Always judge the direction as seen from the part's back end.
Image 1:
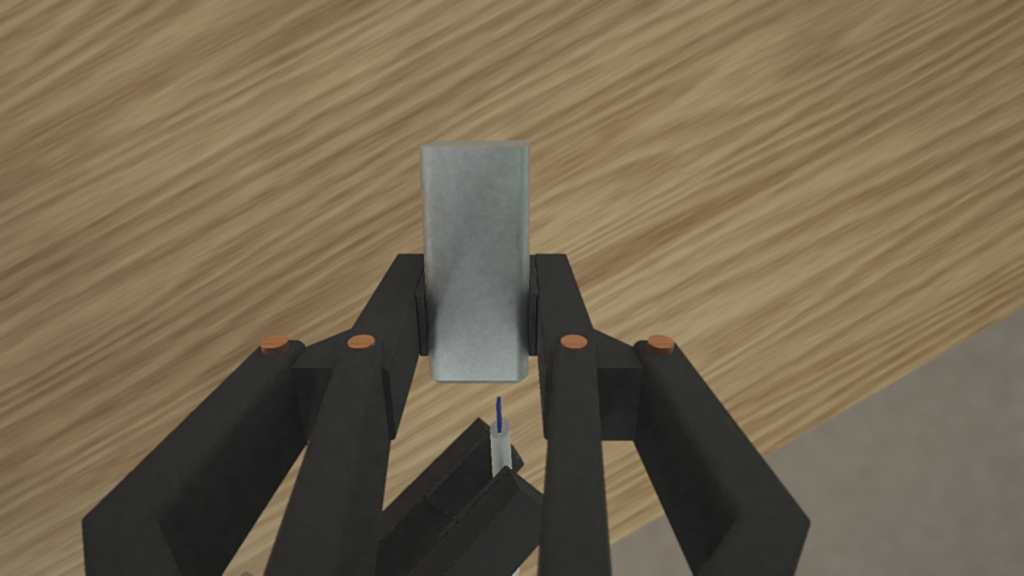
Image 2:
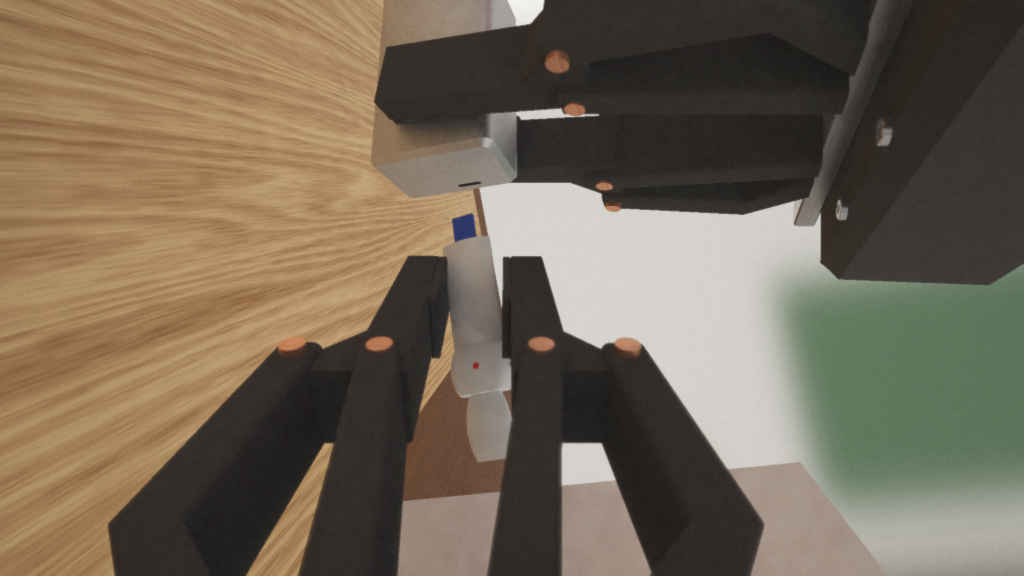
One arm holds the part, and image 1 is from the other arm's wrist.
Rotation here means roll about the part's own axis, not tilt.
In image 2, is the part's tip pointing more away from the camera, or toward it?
away

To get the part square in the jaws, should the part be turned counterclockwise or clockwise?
clockwise
